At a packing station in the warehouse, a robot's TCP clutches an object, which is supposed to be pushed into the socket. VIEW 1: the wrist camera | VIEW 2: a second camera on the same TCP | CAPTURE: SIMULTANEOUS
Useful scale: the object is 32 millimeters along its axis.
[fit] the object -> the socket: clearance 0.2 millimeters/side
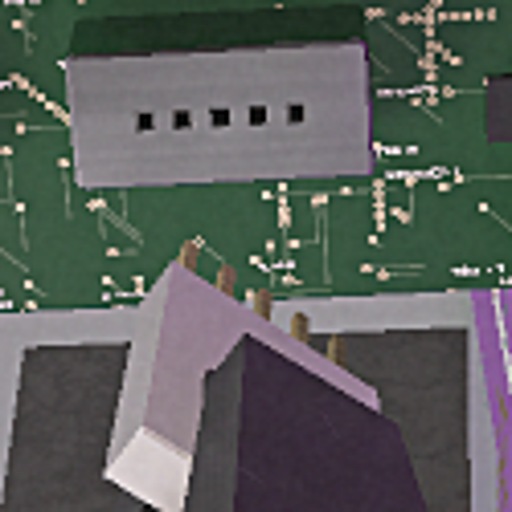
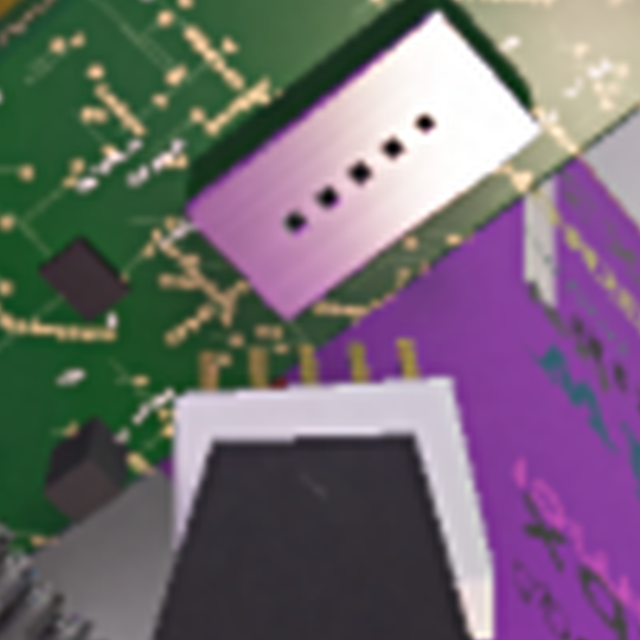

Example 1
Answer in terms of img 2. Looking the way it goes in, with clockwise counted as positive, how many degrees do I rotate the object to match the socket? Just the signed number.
-38

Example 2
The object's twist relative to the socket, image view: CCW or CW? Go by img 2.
CW

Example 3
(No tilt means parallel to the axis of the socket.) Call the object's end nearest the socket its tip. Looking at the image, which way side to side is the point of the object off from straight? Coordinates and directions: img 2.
Left

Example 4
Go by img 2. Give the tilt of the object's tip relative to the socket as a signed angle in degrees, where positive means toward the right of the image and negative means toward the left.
-3°

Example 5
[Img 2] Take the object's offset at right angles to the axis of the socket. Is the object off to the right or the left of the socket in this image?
The left

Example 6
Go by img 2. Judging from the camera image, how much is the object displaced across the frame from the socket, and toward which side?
4.3 mm toward the left

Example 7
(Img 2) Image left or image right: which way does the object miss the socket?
Image left
